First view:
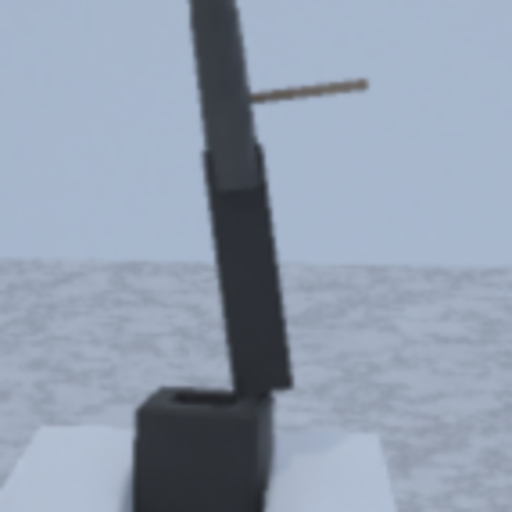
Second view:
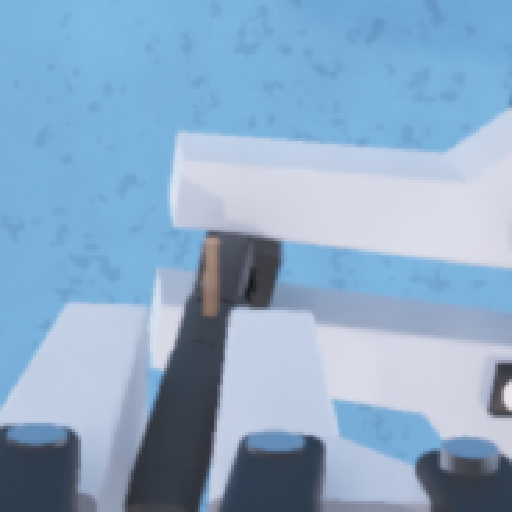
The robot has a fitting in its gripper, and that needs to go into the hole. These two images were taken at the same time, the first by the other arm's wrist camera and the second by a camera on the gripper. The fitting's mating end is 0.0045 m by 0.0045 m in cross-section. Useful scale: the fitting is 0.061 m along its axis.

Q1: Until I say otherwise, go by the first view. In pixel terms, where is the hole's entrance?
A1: (206, 398)

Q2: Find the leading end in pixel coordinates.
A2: (263, 390)

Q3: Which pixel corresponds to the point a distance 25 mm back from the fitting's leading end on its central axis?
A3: (220, 59)

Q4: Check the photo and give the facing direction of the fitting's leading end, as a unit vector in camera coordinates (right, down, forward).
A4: [0.12, 0.99, 0.09]

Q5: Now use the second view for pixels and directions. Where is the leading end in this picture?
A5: (233, 251)

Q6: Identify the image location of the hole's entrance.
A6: (235, 284)

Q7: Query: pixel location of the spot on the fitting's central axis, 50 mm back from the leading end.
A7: (173, 459)

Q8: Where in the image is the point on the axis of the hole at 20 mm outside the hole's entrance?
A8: (230, 333)

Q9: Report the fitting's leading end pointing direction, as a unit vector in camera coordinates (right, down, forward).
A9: [0.05, -0.38, 0.92]

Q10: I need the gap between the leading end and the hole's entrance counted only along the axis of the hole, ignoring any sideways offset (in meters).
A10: 0.0006 m

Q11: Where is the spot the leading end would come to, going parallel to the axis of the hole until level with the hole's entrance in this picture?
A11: (233, 249)

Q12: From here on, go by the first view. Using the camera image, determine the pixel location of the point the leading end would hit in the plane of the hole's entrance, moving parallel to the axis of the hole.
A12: (263, 398)

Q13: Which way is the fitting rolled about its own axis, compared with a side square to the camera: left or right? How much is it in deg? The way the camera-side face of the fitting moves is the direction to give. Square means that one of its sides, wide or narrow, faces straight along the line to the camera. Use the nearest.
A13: Hard to tell from this view: probably between 18.0 degrees left and 11.0 degrees right. A closer look or another angle would help.

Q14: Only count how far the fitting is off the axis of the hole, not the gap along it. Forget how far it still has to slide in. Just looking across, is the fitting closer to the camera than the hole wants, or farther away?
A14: farther away

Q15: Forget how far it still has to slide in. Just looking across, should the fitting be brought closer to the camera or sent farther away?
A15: closer

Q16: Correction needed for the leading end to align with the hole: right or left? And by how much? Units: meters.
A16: left, 0.0043 m

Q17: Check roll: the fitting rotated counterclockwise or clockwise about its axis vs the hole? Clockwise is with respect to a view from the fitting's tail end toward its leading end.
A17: counterclockwise

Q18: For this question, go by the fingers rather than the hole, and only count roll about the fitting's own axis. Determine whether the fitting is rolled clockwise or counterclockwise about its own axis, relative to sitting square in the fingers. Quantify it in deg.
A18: counterclockwise, 0.1 degrees

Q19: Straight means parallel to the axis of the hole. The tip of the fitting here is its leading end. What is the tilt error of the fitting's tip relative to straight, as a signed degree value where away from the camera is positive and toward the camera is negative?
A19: -3.6°

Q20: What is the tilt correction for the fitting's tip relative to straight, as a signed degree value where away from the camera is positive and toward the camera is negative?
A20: +3.6°

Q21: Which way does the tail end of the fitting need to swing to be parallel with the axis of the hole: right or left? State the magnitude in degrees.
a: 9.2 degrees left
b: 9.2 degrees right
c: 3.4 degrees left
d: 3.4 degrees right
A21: b

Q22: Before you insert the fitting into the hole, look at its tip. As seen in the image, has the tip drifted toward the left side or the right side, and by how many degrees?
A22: The right side, 9.2 degrees

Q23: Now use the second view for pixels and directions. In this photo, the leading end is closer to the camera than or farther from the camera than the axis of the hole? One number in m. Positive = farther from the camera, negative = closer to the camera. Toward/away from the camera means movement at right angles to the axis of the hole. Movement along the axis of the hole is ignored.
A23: -0.0043

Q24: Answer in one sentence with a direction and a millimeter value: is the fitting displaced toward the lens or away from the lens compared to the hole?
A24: It is displaced 4.3 mm toward the lens.
